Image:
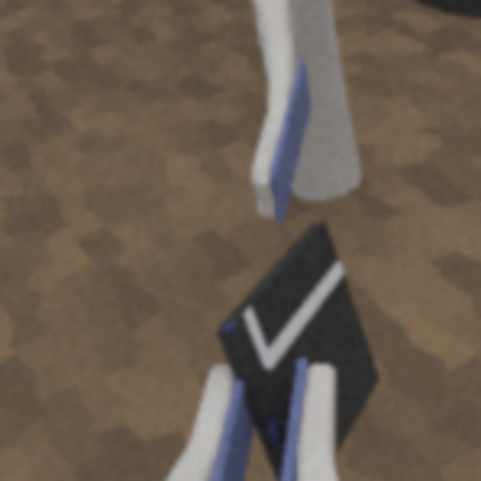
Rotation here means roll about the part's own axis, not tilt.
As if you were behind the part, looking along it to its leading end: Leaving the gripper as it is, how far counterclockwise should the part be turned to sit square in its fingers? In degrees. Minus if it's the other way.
-18.2

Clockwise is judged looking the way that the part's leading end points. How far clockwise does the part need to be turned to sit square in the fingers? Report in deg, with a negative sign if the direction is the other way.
18.2
